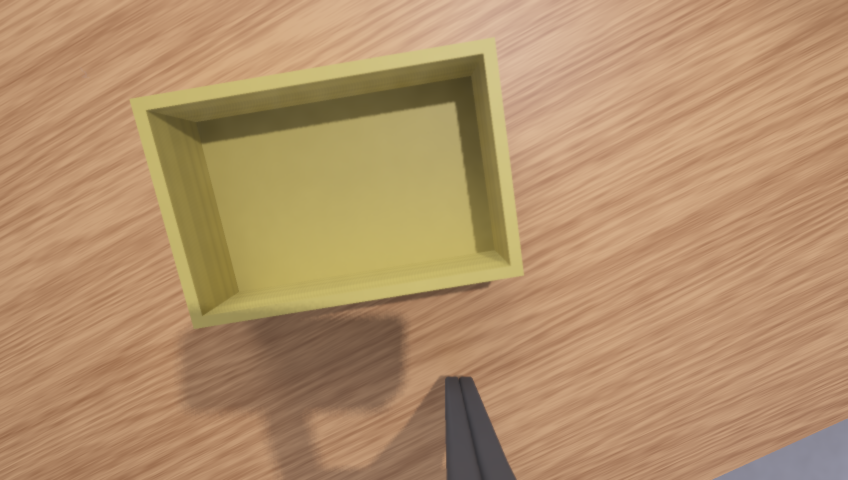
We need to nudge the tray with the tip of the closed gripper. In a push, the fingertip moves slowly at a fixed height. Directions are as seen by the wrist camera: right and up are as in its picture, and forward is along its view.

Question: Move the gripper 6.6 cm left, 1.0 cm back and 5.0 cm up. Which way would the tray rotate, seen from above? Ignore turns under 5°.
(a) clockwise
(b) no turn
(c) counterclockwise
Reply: a
